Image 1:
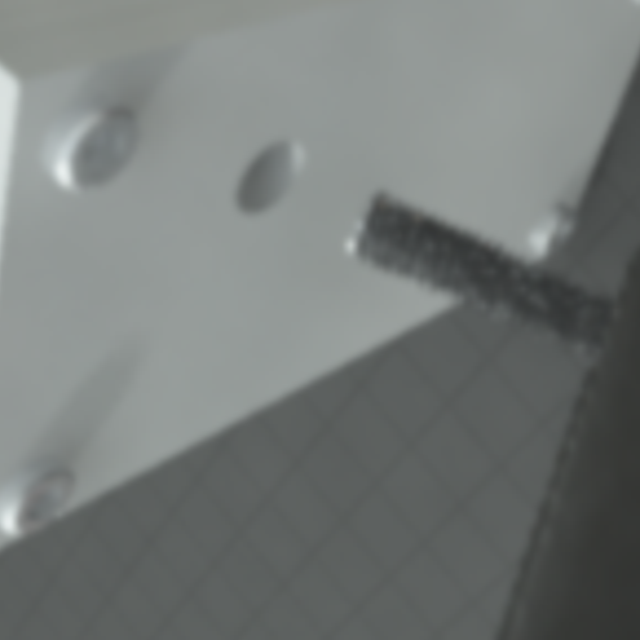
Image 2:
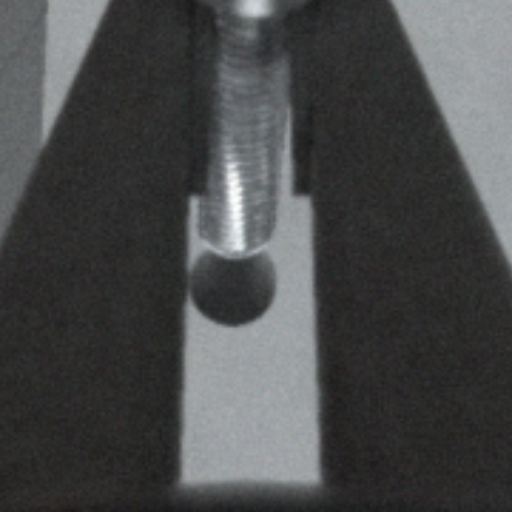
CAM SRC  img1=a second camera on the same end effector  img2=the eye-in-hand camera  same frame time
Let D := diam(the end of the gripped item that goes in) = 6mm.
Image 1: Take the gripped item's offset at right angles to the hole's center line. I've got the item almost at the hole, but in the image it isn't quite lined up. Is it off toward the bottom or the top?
top
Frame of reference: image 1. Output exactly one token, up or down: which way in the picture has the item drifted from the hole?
up
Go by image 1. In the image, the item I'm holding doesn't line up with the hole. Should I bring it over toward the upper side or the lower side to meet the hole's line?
lower
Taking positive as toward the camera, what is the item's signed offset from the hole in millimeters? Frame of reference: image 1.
-1.9 mm
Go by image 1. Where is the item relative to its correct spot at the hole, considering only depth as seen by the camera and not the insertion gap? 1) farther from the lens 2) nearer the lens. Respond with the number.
1
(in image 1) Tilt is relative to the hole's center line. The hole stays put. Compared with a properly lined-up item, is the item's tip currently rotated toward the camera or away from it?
The tip is rotated 16.8° toward the camera.
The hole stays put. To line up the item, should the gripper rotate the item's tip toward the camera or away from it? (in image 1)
Rotate the tip 16.8° away from the camera.
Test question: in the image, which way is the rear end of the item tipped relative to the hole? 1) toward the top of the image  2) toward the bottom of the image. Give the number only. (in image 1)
1
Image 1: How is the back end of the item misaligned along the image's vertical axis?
Tilted up
